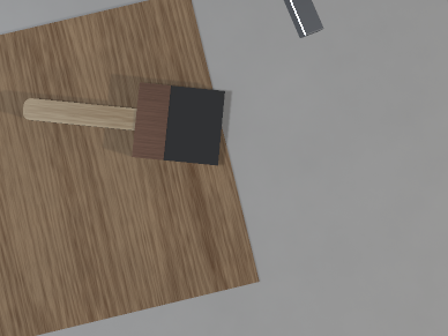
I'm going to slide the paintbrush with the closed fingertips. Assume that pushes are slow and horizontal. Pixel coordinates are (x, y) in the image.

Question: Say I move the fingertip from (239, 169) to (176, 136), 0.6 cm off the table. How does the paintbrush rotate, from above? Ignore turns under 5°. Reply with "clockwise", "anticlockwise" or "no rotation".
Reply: no rotation
